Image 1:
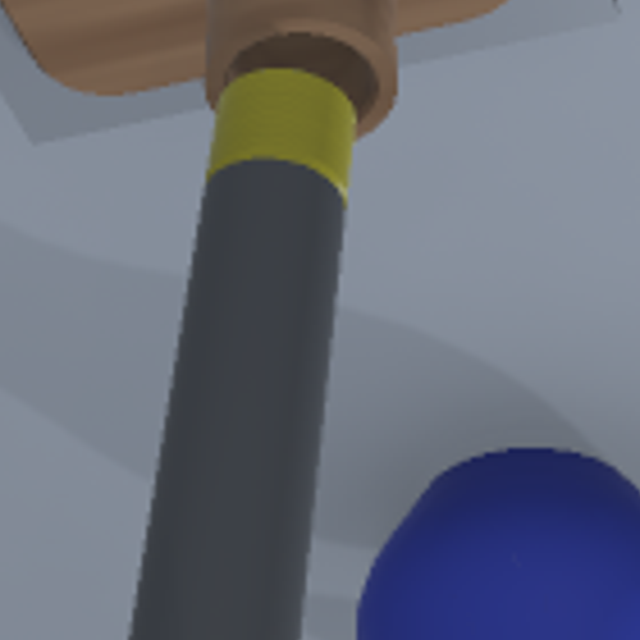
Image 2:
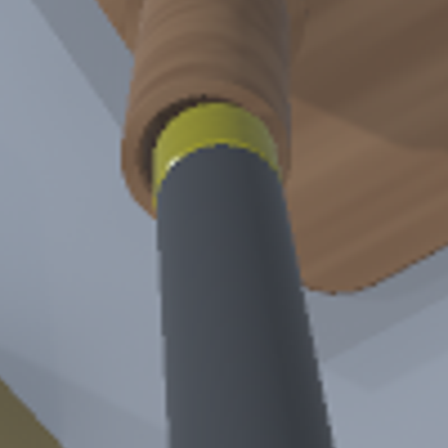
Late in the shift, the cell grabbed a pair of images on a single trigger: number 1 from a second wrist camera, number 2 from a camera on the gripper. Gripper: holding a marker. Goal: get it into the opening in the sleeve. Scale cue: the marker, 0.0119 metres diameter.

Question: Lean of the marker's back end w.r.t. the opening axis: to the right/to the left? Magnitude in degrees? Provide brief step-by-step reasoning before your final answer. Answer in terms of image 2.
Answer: Leading end at (214, 157)
30 mm back along its center line: (233, 306)
If it were straight, that would be at (204, 325)
The difference has a component of 27.2 px to the right
At about 12.11 px/mm, that's 27.2 / 12.11 = 2.2 mm
Its back end leans asin(2.2 / 30) = 4° that way, so its leading end points to the left
Answer: 4 degrees right

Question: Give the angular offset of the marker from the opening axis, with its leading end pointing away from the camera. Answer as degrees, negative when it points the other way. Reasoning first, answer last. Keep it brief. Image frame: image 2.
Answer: If it were straight, the marker would be seen about 27° from end-on
It's seen about 24° from end-on
Its back end leans 27 - 24 = 3° nearer to the camera, so its leading end points further from the camera
Answer: +3

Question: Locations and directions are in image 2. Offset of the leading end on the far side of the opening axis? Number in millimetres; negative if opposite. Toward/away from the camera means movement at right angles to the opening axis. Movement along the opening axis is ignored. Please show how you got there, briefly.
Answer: Image 2: leading end at (214, 157), opening at (205, 158)
Image 1: leading end at (287, 106), opening at (300, 87)
Let g be the gap along the axis, d the offset away from image 2's camera, and s the offset to the right in image 2
s ≈ 0.9 mm
In image 2 it looks -0.2 mm out along the axis: 0.46 g + 0.89 d = -0.2
In image 1 it looks 1.7 mm out along the axis: 0.73 g - 0.66 d - 0.2 s = 1.7
Solving: g = 1.6 mm, d = -1.1 mm
Answer: -1.1
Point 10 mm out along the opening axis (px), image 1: (299, 175)
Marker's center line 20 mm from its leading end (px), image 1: (261, 296)
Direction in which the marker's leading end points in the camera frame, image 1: [0.14, -0.72, 0.68]
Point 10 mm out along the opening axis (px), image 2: (202, 208)
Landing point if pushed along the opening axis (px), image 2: (215, 149)
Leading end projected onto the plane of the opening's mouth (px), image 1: (287, 92)

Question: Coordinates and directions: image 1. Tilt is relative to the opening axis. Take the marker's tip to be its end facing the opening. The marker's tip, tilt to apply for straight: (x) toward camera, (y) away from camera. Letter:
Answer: y

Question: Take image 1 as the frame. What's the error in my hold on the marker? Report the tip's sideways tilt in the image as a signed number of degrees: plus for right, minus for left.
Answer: 5°

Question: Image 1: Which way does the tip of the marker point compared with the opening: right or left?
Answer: Right
